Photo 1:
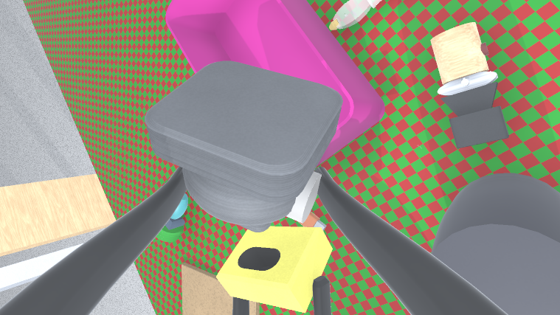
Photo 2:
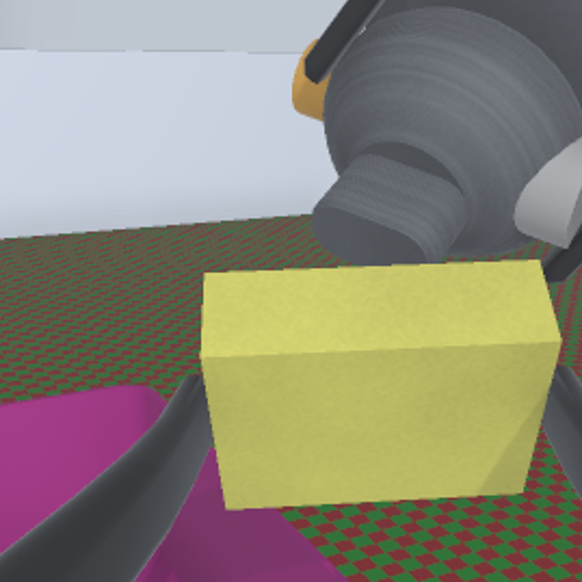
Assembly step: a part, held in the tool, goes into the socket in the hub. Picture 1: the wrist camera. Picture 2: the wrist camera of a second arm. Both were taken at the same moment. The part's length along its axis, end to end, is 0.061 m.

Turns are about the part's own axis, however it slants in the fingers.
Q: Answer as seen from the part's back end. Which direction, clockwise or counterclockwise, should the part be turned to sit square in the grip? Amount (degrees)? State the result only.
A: counterclockwise, 28.2°
